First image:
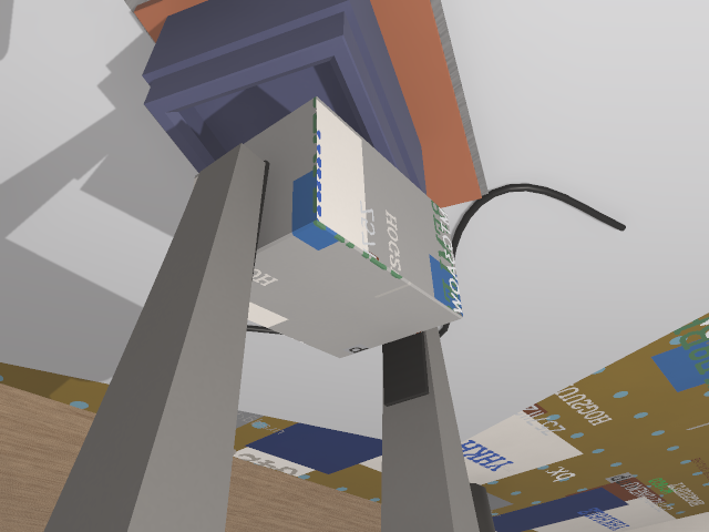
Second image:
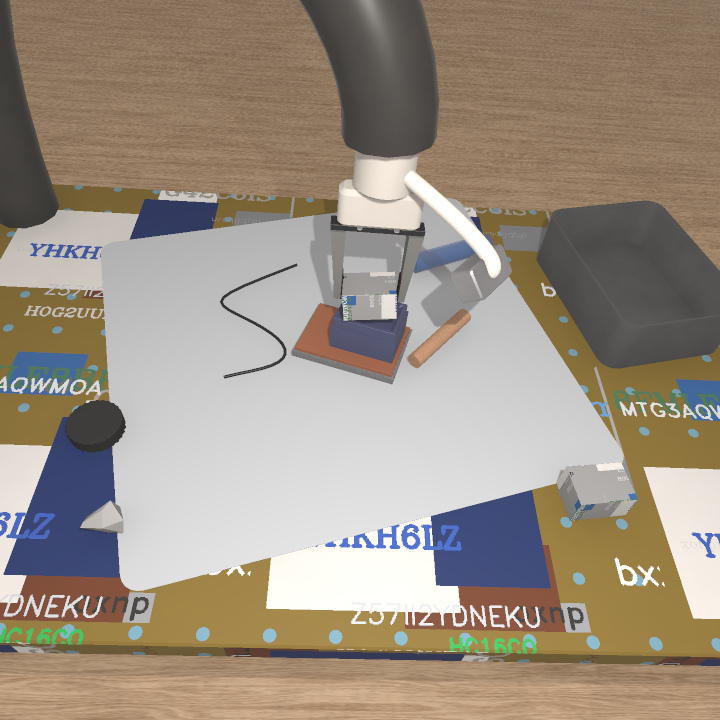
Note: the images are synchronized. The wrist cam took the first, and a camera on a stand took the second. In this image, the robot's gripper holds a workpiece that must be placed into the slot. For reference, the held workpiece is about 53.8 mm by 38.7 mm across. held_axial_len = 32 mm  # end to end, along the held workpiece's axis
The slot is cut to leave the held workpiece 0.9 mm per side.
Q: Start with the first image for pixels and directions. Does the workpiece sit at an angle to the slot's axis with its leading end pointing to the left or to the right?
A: Left

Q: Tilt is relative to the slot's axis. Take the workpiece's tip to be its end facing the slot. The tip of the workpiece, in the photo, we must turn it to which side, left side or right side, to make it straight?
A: right

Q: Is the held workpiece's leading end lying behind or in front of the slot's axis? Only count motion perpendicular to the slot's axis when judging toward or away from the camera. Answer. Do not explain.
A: In front

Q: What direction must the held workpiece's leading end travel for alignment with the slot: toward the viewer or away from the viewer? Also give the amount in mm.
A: Away, 3.8 mm

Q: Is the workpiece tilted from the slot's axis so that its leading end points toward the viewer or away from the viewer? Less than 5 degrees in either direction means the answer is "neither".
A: Toward

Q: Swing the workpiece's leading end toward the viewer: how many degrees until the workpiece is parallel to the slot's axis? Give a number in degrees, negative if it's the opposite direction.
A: -7

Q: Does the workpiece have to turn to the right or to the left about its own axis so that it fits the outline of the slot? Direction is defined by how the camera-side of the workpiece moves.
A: Right

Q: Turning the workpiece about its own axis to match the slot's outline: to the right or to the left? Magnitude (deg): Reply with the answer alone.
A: Right, 18 degrees
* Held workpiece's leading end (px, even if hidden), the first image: [328, 194]
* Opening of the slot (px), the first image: [299, 174]
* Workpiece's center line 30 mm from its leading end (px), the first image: [330, 299]
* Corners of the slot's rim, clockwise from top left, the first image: [176, 116], [329, 65], [399, 221], [278, 251]
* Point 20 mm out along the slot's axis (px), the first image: [294, 229]
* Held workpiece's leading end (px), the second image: [369, 308]
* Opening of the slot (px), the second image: [371, 310]
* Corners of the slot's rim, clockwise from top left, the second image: [352, 293], [401, 306], [391, 329], [340, 315]
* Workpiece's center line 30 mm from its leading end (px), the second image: [369, 284]
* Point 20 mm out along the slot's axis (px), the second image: [373, 296]
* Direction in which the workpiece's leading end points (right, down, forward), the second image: [0.03, 0.73, 0.68]
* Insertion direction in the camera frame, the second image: [-0.09, 0.70, 0.71]
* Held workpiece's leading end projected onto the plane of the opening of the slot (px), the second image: [368, 316]
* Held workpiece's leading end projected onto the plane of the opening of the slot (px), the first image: [330, 166]

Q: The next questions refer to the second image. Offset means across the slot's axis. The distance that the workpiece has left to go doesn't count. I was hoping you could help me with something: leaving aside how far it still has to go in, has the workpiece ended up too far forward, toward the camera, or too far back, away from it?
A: forward
